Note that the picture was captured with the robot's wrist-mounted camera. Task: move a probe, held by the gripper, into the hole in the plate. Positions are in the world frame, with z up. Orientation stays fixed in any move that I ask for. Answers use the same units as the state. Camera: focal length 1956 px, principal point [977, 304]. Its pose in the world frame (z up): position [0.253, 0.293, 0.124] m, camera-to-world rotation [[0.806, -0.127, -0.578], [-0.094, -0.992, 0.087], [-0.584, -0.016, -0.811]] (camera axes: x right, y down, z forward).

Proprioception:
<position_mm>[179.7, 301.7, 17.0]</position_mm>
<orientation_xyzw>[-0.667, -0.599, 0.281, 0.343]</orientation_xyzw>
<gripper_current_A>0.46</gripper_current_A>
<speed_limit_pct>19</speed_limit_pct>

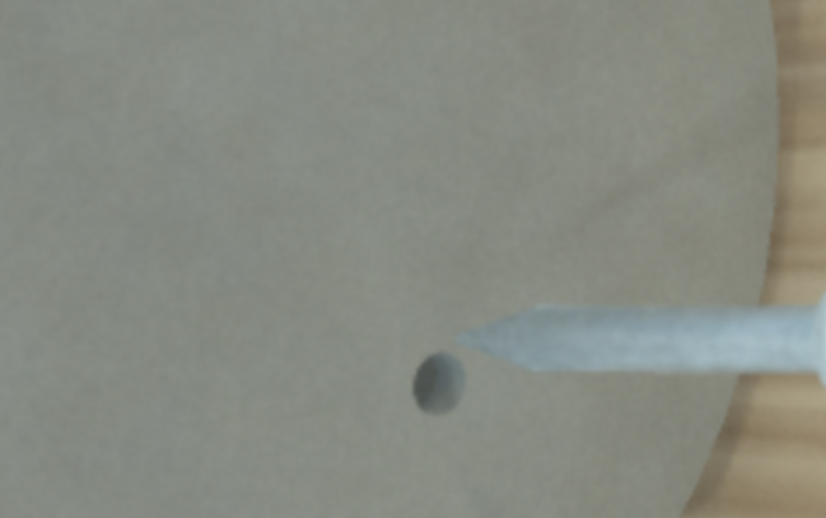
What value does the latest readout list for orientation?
[-0.667, -0.599, 0.281, 0.343]
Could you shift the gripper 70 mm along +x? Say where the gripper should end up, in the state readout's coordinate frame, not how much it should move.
[249.7, 301.7, 17.0]
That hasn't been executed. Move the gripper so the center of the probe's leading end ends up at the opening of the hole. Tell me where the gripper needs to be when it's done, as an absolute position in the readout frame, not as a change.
[172.4, 299.1, 13.1]
